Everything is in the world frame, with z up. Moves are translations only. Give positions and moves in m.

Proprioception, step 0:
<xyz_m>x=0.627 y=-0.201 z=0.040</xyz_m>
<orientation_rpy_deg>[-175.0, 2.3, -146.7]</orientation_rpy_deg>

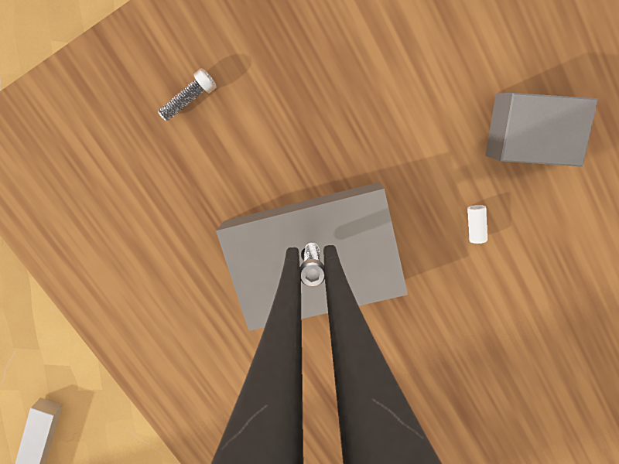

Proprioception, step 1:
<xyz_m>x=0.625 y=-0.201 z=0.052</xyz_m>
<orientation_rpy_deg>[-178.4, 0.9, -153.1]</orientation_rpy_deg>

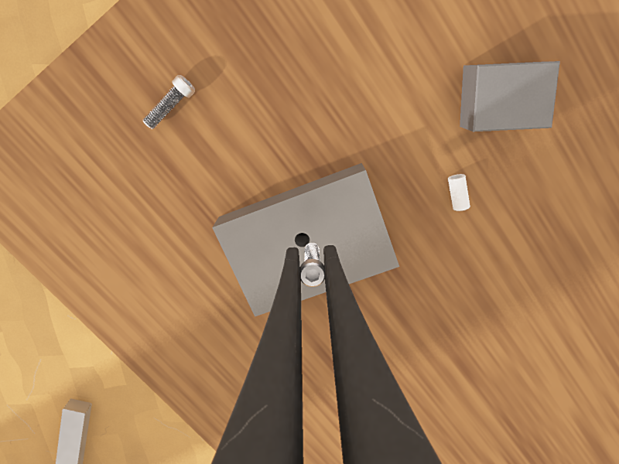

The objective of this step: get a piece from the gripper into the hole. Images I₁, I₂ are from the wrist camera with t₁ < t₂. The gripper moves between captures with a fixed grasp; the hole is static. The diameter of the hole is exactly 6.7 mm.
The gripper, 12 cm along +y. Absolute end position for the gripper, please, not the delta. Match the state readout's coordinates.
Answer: x=0.625 y=-0.081 z=0.052
